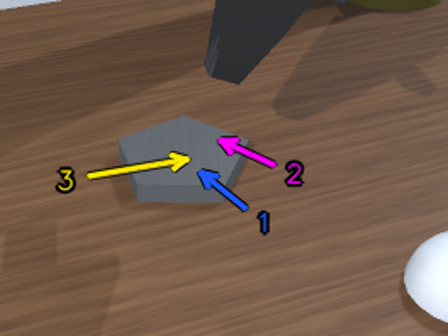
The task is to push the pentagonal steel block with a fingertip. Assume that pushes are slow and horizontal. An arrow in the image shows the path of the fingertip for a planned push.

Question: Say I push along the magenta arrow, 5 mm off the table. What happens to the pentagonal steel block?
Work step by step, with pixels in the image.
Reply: The push goes from (273, 164) to (221, 140).
In the image, it goes mostly left.
The center of mass is at (182, 160).
The push's line passes above the center of mass.
Pushing left, above the center of mass, turns it counterclockwise.
Answer: It slides, and turns counterclockwise by about 30° (seen from above).
